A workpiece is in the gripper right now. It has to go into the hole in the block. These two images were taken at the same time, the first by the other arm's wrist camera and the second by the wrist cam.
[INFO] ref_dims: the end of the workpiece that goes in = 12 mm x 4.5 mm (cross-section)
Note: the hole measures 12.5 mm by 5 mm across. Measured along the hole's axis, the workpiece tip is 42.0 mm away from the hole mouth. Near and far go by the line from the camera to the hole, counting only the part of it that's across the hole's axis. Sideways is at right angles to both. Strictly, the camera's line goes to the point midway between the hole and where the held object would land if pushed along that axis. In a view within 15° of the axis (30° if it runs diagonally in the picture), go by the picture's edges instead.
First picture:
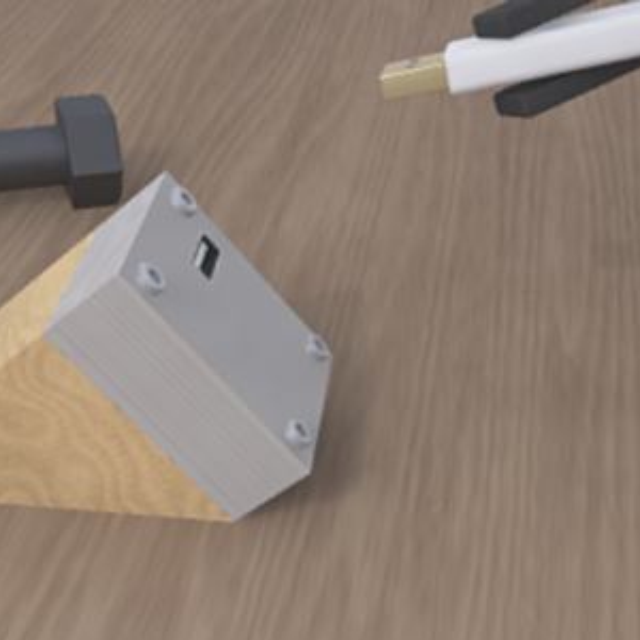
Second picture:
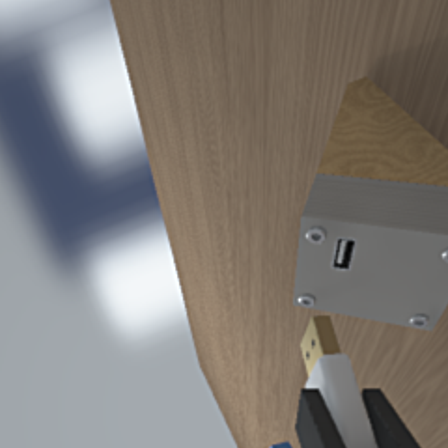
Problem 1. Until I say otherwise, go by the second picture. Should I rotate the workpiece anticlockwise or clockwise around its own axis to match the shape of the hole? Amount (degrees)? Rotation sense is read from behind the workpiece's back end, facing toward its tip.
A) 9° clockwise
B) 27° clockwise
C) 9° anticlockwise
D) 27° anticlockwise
C
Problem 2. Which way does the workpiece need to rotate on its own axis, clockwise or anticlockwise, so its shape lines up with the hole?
Anticlockwise
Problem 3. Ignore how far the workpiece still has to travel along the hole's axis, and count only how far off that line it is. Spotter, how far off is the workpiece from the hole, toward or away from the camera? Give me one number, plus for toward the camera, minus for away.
+17 mm
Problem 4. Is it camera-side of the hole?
Yes.
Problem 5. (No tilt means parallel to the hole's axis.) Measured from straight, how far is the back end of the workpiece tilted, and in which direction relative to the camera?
2°, toward the camera
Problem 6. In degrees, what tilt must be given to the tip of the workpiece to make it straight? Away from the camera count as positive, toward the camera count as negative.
-2°
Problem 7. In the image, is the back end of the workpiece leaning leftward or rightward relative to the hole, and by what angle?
Rightward, 26°
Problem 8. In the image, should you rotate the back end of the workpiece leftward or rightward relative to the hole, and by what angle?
Leftward, 26°
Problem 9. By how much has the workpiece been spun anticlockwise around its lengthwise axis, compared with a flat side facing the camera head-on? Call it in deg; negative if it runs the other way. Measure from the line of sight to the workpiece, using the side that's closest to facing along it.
-23
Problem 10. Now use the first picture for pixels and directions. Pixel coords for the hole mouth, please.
(206, 256)
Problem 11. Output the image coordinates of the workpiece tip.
(384, 83)
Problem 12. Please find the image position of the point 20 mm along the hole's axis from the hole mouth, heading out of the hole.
(286, 194)
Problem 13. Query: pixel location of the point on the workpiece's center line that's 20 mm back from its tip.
(494, 59)
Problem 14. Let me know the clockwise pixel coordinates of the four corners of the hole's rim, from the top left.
(203, 232), (220, 251), (210, 281), (191, 261)
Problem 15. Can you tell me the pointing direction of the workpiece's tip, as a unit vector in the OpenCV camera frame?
[-0.96, 0.13, 0.24]
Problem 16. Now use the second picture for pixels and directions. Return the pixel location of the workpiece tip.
(314, 330)
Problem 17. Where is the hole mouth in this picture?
(343, 254)
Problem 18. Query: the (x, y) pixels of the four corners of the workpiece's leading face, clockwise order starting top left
(311, 315), (329, 314), (316, 343), (299, 344)
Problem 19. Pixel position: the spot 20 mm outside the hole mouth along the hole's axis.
(329, 303)
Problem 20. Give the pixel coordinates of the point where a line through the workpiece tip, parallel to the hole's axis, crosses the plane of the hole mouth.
(349, 211)
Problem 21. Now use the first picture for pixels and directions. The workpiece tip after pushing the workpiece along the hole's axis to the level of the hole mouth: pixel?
(217, 215)
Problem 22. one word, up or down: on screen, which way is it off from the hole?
up
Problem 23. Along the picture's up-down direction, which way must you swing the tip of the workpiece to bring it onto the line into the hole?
Downward
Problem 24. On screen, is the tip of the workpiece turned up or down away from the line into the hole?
up
